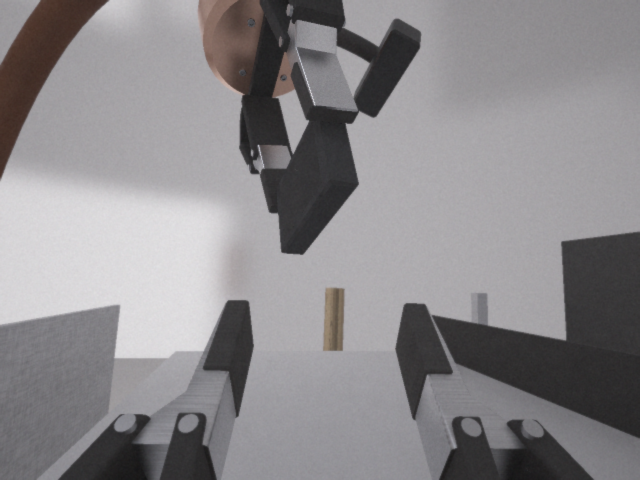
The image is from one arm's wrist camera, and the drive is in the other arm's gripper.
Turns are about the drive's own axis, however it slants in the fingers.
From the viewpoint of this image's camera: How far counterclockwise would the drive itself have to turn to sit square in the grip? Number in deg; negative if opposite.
3

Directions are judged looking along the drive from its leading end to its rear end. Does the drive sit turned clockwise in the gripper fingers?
yes

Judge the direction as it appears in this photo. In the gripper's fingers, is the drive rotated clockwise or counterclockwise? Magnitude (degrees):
clockwise, 3°
